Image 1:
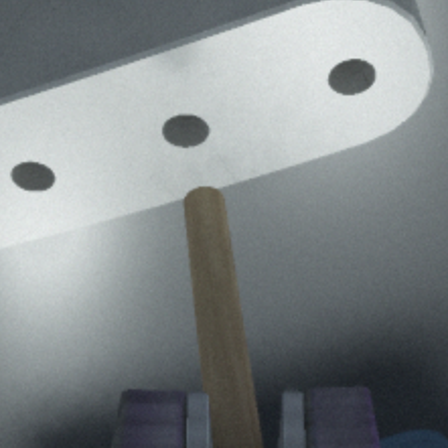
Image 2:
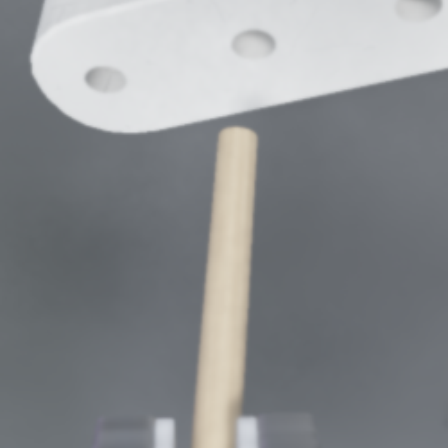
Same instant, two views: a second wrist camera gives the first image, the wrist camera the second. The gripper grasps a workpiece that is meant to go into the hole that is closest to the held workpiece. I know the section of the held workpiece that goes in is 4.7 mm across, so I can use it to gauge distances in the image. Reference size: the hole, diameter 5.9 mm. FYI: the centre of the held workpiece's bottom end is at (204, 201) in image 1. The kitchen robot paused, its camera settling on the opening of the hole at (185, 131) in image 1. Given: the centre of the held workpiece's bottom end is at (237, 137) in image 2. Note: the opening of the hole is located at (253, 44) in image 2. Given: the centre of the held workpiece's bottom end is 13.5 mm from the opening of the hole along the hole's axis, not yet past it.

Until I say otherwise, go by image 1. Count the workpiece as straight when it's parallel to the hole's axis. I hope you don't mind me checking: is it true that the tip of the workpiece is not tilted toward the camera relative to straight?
Yes

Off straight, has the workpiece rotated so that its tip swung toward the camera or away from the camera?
Away from the camera

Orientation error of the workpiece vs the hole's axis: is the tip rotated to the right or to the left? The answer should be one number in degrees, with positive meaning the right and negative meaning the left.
-3

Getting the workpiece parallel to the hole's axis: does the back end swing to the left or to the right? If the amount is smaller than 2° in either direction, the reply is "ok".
left

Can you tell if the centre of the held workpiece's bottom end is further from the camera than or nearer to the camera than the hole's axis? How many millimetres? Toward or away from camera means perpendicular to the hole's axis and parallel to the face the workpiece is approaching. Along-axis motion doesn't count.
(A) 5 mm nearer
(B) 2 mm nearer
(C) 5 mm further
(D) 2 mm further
B

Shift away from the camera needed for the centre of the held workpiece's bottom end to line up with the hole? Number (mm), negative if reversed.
2
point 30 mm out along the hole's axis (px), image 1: (190, 331)
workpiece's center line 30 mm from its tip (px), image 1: (231, 411)
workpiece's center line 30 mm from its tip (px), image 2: (218, 406)
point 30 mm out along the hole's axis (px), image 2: (256, 254)
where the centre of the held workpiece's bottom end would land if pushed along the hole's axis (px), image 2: (238, 54)
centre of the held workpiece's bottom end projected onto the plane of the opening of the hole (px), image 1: (201, 119)

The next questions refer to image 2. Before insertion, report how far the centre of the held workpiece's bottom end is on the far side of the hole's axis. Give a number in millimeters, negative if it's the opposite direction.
2

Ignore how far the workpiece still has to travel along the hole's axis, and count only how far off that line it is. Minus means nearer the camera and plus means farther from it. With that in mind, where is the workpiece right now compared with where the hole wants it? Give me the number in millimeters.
+2 mm

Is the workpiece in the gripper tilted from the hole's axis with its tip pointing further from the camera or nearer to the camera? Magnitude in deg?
nearer, 7°
